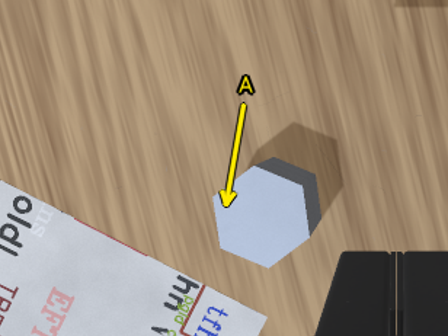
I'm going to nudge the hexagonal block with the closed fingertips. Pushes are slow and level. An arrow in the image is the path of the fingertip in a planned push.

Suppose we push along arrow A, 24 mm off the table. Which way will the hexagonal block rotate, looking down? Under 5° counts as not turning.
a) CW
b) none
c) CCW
c

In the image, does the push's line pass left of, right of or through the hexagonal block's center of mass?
Left of it

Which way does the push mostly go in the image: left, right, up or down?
down

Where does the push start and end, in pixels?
From (243, 105) to (226, 204)
